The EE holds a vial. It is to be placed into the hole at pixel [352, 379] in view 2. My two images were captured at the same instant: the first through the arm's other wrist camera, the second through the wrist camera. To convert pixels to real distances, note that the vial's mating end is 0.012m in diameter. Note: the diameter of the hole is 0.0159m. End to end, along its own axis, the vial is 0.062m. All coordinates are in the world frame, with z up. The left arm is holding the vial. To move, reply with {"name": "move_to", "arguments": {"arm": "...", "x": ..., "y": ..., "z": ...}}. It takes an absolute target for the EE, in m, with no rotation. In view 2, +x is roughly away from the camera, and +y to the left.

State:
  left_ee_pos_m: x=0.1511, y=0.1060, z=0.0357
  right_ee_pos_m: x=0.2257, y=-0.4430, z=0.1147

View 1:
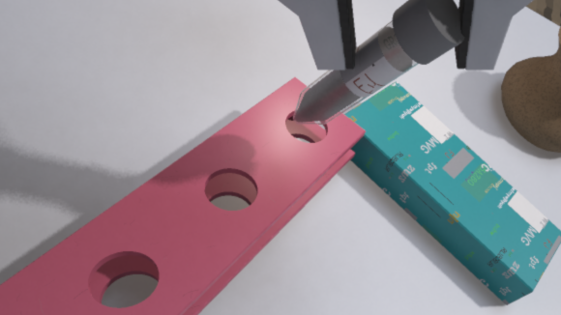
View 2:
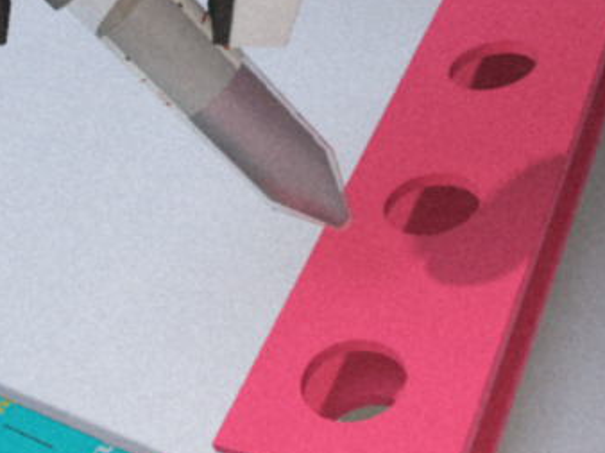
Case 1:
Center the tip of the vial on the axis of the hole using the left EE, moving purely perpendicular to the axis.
{"name": "move_to", "arguments": {"arm": "left", "x": 0.1374, "y": 0.1124, "z": 0.0357}}
